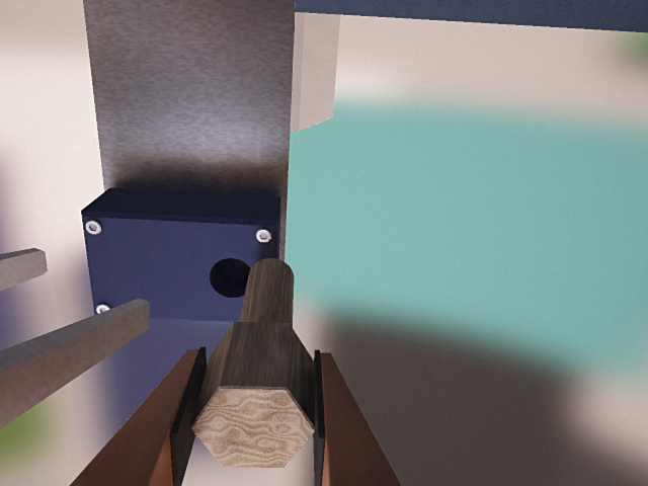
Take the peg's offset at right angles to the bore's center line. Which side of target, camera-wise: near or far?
Near.
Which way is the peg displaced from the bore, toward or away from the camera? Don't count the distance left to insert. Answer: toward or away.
toward
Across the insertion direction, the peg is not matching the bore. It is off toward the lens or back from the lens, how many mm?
Toward the lens, 8.2 mm.
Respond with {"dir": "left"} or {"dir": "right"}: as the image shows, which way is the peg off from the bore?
{"dir": "right"}
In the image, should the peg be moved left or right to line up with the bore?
Left
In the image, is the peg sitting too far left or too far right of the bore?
Right
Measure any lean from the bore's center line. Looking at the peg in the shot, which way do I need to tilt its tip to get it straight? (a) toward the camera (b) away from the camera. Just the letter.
b
